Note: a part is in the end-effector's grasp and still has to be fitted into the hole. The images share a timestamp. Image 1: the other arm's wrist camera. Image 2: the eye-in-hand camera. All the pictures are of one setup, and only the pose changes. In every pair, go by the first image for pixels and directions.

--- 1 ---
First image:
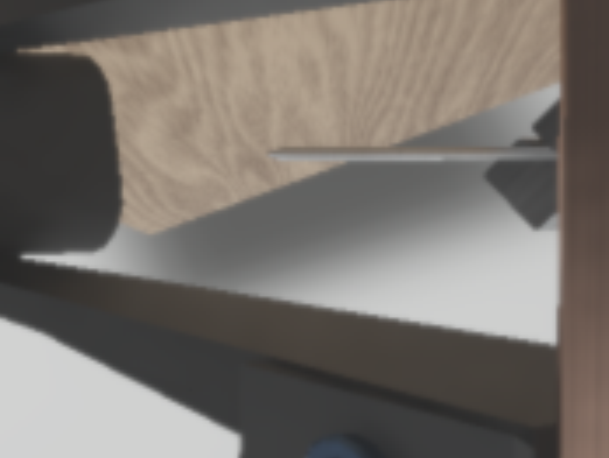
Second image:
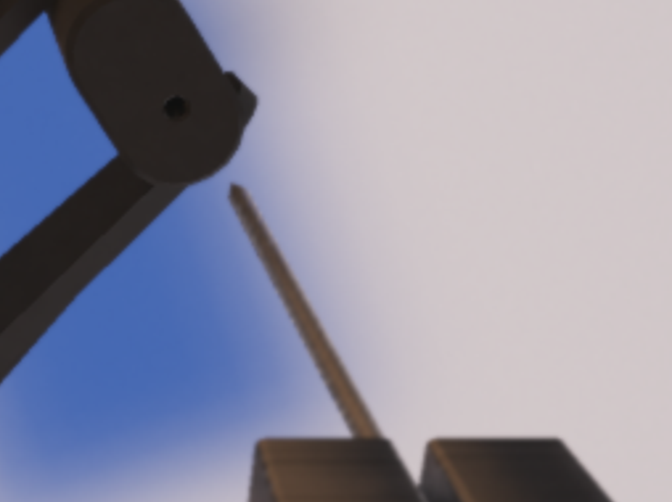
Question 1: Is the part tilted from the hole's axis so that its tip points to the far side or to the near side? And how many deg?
0 degrees
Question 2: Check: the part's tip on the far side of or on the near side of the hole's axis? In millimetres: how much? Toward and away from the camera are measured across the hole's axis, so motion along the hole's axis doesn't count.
2.1 mm to the far side
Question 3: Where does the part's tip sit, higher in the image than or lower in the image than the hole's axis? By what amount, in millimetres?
2.7 mm higher
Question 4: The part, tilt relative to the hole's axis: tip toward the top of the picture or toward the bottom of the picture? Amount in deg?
0 degrees
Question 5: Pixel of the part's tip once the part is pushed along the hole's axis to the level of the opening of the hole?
[76, 155]

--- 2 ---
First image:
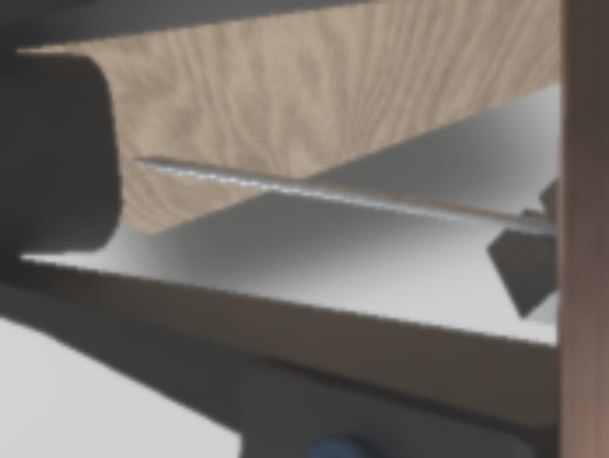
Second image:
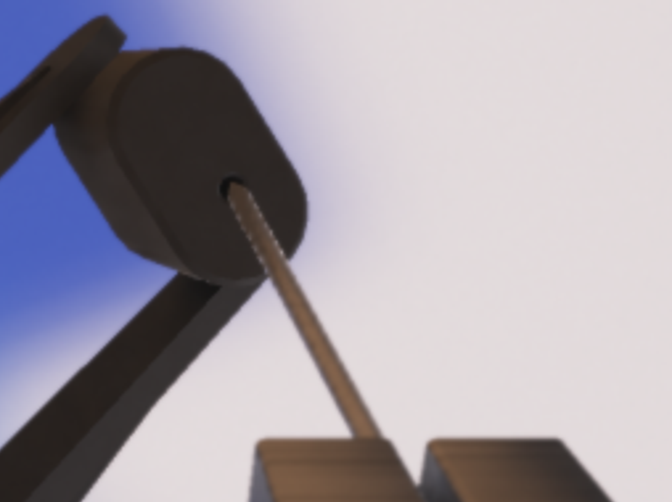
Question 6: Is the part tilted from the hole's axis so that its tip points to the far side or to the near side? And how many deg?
17 degrees to the far side
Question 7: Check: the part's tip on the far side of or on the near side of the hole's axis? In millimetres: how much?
1.0 mm to the near side
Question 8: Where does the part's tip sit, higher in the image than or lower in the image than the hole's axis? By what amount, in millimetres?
2.1 mm higher
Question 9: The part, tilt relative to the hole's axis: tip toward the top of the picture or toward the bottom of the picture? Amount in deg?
10 degrees up
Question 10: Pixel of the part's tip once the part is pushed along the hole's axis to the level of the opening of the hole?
[91, 159]

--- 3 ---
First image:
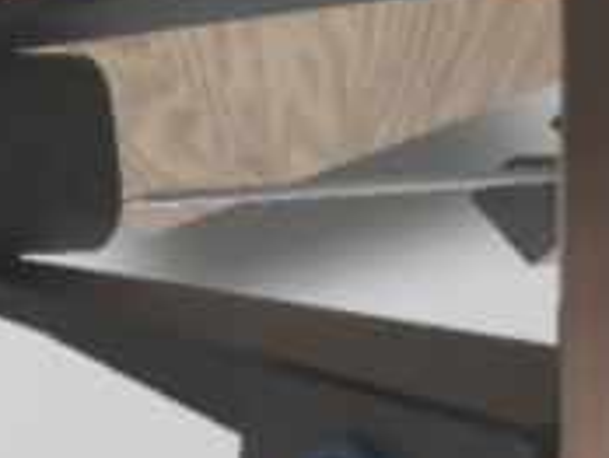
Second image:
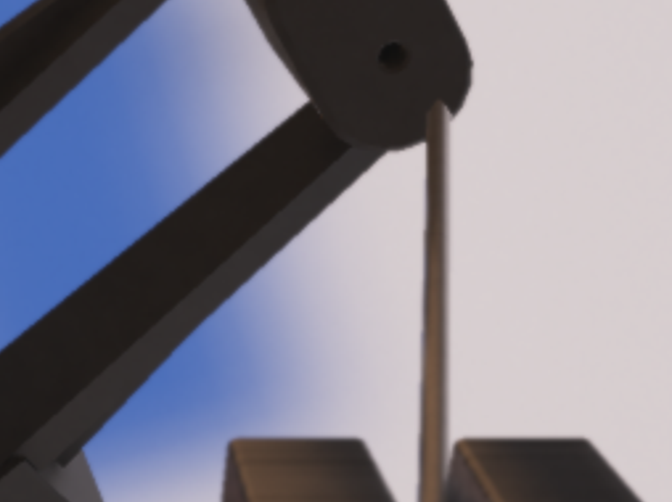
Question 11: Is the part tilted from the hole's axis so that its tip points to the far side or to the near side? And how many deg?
19 degrees to the far side
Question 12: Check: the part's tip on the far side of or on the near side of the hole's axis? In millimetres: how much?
0.6 mm to the far side
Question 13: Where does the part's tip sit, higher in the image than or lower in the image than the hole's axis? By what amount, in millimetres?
3.2 mm lower
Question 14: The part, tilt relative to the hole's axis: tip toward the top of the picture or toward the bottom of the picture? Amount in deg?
3 degrees down
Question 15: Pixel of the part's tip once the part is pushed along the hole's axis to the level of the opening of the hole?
[84, 202]

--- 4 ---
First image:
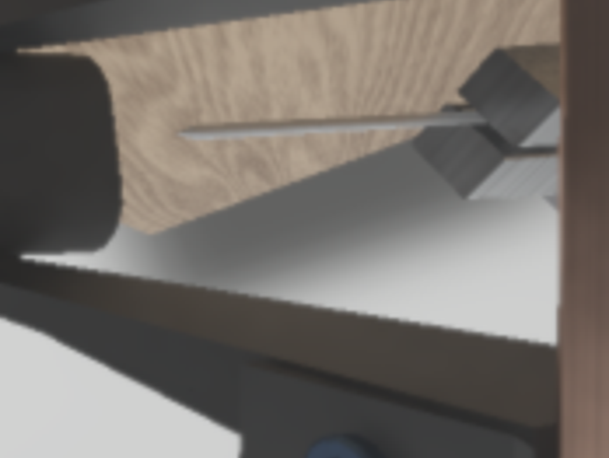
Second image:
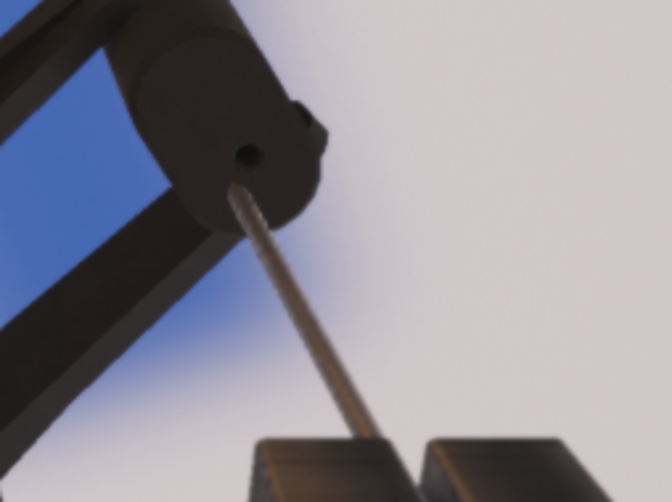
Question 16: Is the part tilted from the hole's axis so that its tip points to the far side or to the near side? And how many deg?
2 degrees to the near side
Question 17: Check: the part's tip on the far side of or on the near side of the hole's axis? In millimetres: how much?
1.2 mm to the near side
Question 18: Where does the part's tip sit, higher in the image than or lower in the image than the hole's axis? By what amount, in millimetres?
5.4 mm higher
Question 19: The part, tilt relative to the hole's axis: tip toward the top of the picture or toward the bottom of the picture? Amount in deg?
3 degrees down
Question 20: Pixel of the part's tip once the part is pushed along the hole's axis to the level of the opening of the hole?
[91, 133]

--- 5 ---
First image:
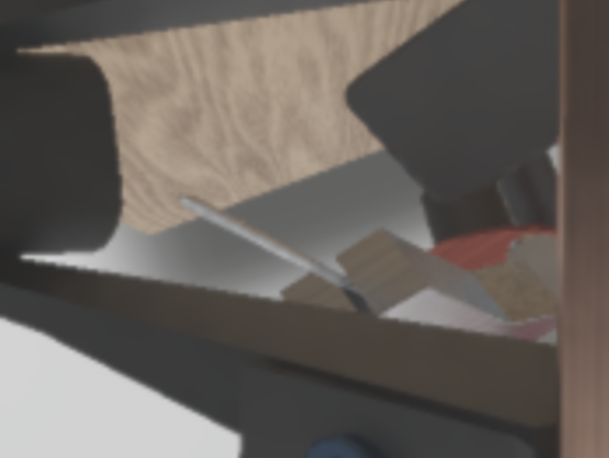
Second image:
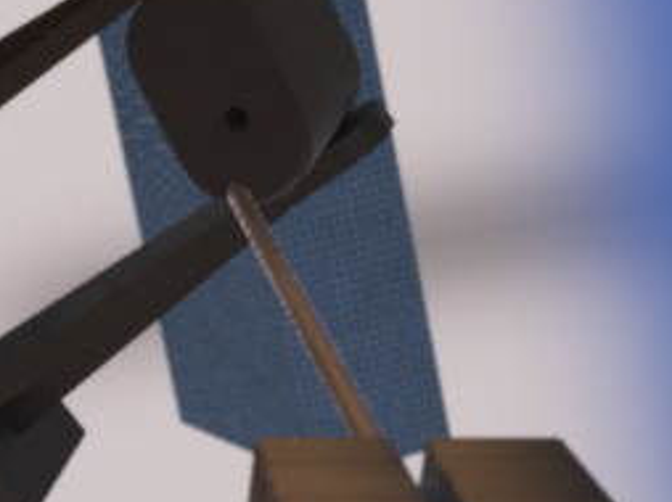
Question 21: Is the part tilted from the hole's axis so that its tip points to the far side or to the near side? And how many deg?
22 degrees to the near side
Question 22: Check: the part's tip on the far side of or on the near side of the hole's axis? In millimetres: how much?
3.3 mm to the far side
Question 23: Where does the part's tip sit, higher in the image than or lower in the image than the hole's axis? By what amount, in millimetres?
2.7 mm lower
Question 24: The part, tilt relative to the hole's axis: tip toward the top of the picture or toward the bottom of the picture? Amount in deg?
17 degrees up
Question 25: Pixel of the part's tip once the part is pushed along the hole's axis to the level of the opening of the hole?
[72, 198]
